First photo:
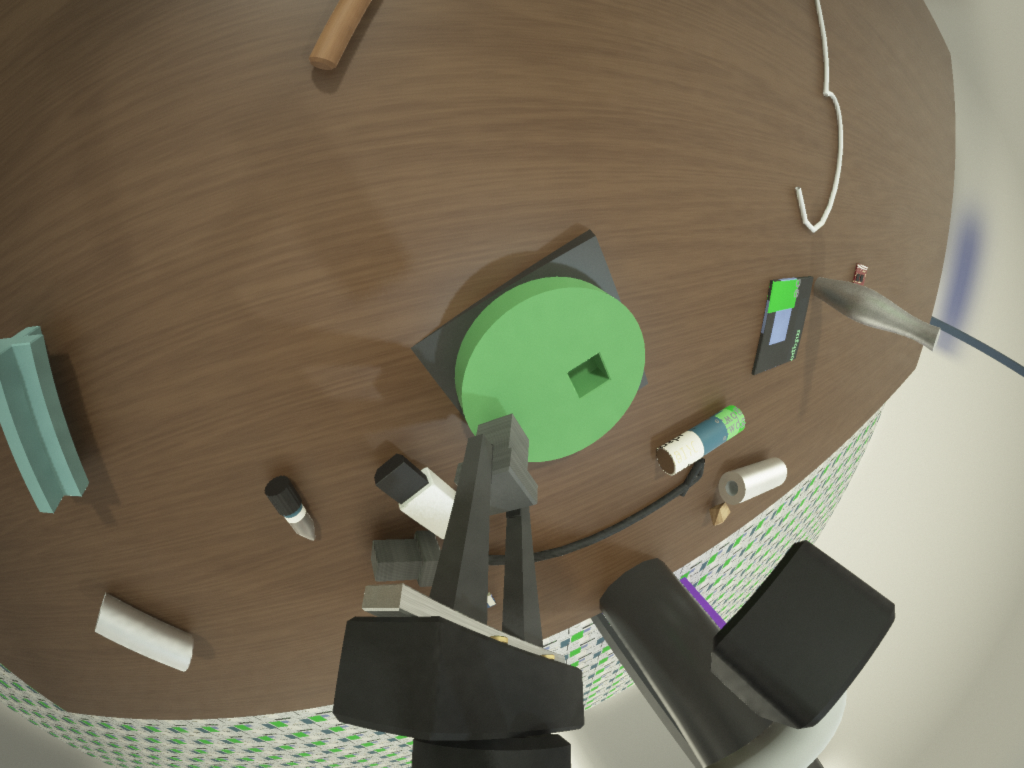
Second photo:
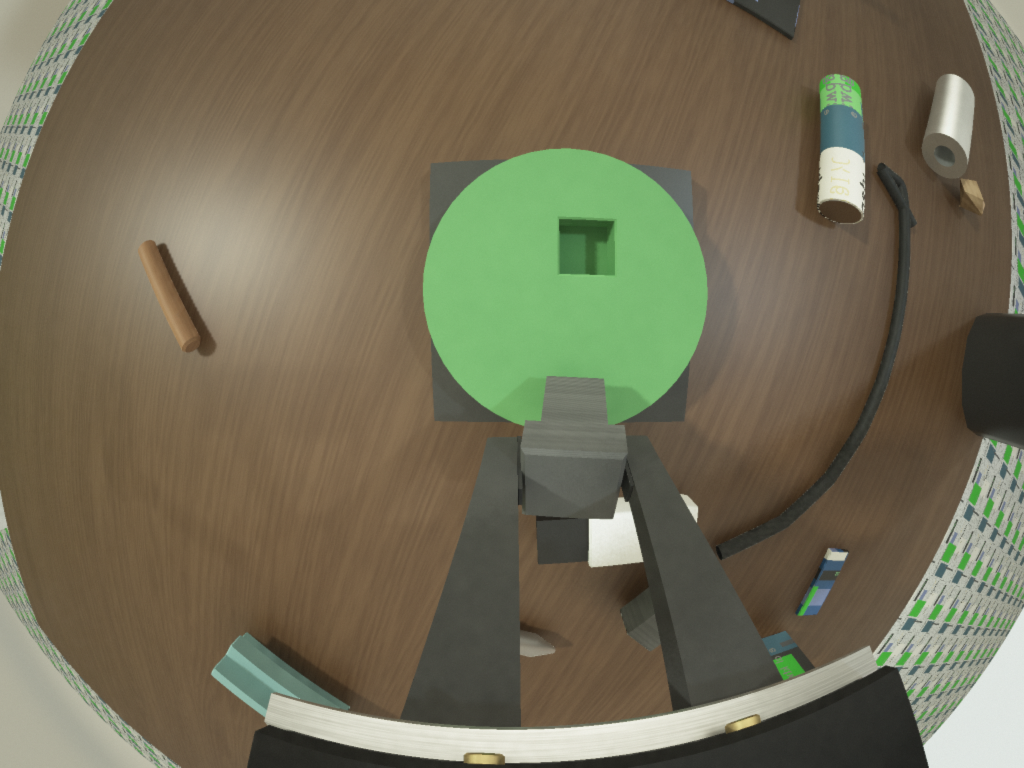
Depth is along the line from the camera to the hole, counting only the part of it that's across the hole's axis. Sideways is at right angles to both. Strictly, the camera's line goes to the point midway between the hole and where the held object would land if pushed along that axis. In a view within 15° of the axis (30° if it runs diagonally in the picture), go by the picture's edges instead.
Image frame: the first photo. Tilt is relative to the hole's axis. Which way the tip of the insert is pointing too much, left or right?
It points too much to the right.

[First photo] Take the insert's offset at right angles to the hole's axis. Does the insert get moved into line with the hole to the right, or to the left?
right
